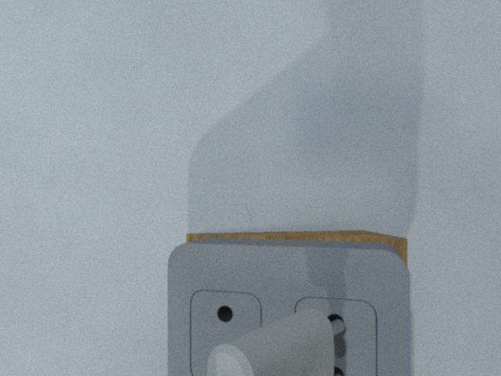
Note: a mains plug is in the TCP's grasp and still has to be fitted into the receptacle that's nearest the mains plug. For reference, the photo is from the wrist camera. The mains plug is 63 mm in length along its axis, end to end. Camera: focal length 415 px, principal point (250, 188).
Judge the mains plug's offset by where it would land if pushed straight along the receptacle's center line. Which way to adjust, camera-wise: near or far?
Far.
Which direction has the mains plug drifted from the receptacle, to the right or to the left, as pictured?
It has drifted to the right.
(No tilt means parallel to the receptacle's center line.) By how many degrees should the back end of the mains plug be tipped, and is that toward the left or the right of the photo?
21°, toward the right.
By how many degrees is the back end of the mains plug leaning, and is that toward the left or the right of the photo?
21°, toward the left.
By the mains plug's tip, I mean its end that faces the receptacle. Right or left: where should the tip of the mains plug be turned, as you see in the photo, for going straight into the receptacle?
left
